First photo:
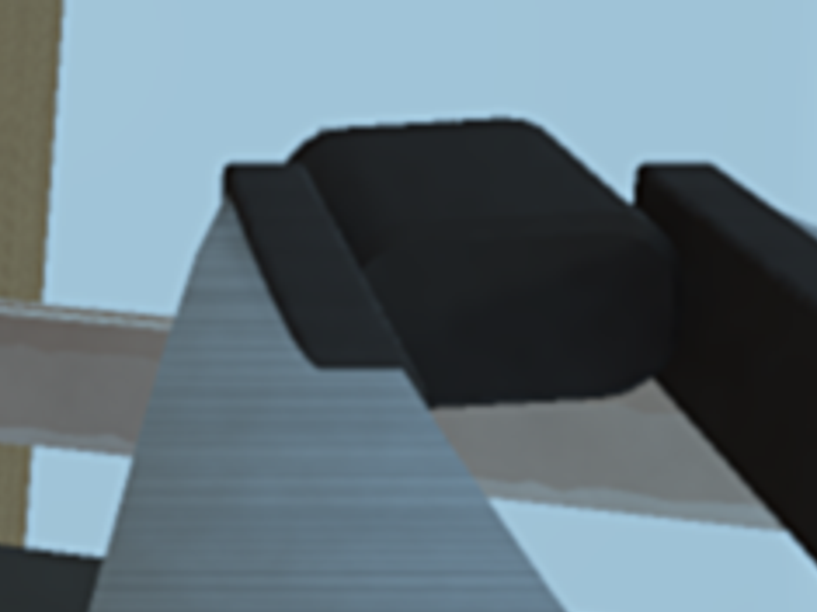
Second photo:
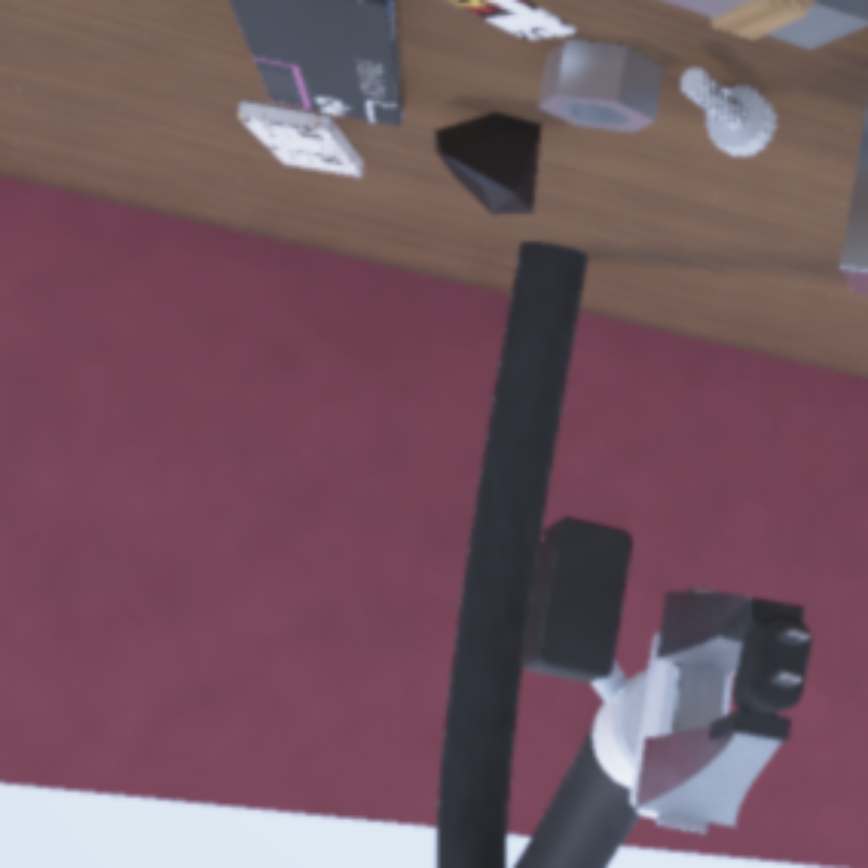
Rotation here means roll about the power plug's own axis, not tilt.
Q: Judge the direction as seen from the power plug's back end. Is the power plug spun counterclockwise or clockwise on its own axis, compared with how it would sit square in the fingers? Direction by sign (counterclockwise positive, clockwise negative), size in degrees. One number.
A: 4
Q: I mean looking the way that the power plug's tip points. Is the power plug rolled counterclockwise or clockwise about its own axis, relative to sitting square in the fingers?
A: counterclockwise
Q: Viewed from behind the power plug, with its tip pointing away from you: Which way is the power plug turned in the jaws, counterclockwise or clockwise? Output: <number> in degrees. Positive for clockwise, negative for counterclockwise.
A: -4
